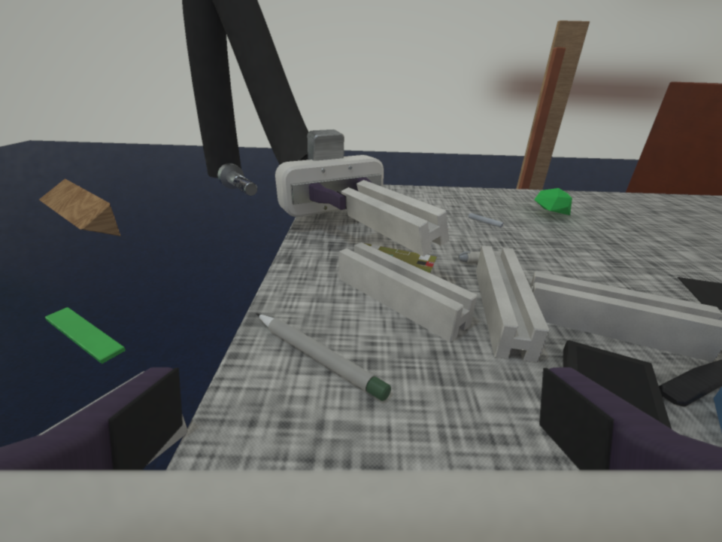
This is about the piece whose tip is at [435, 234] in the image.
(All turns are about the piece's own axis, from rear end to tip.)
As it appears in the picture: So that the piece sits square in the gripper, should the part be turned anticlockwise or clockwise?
clockwise
